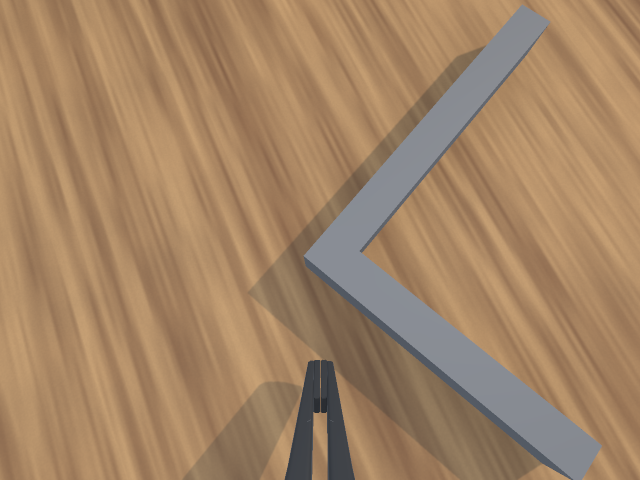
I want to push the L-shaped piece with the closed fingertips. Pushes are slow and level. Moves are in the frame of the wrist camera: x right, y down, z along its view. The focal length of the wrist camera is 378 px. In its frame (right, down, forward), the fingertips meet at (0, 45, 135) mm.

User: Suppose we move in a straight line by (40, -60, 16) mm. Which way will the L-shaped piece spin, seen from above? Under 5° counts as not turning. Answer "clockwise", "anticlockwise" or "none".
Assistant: clockwise
